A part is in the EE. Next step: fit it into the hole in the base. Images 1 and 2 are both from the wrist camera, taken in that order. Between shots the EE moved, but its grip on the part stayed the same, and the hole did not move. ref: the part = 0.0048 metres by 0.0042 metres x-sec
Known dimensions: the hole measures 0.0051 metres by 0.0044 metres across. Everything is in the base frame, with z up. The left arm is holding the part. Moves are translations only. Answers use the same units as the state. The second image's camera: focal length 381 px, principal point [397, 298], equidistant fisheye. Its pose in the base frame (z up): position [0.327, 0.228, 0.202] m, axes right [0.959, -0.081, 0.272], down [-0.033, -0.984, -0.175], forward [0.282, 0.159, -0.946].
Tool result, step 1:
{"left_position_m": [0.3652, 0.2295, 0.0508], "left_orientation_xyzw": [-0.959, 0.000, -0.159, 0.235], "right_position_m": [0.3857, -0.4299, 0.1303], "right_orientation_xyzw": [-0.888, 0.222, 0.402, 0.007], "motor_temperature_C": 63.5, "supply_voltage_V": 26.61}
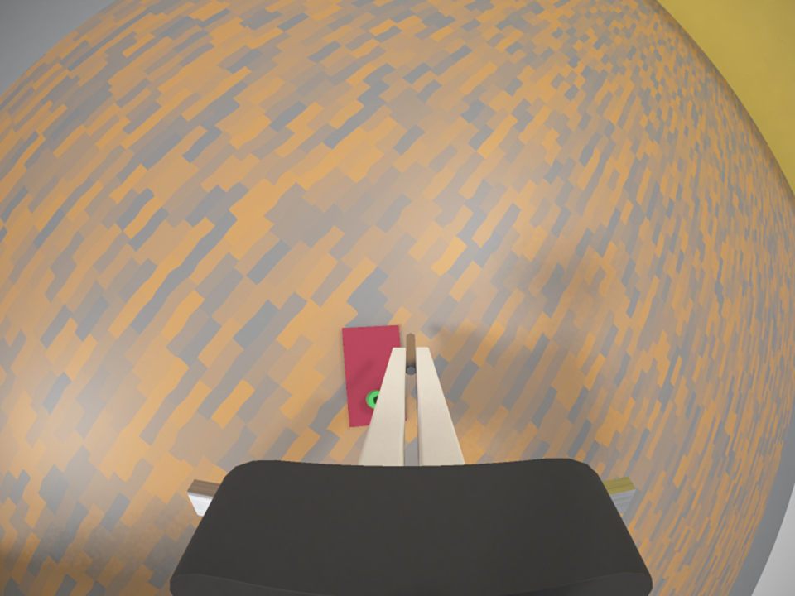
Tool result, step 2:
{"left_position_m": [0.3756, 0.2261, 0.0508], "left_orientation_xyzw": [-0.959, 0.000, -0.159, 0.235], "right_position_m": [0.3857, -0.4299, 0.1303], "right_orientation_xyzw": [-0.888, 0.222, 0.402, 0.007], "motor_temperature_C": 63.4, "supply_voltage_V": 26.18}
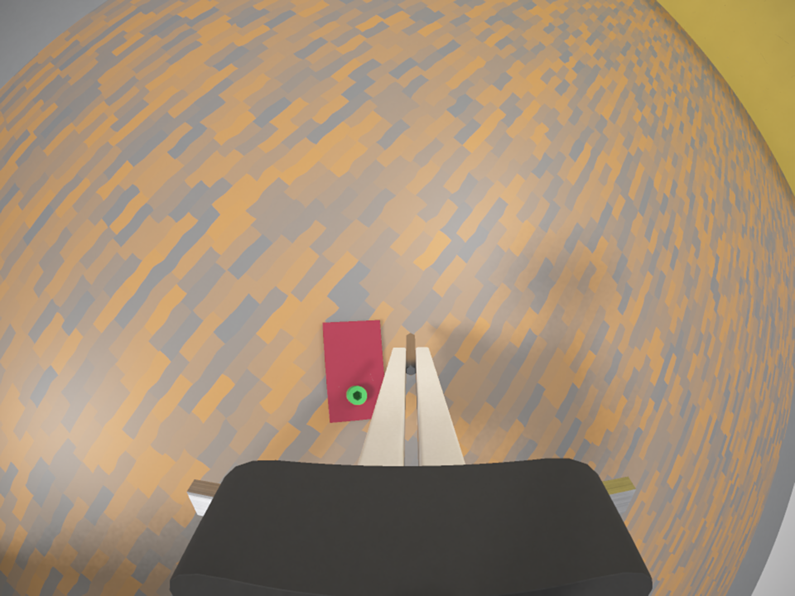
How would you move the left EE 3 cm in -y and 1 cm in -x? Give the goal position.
[0.3656, 0.1961, 0.0508]
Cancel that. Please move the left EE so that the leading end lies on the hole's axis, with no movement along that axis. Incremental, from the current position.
[-0.0246, -0.0271, 0.0000]
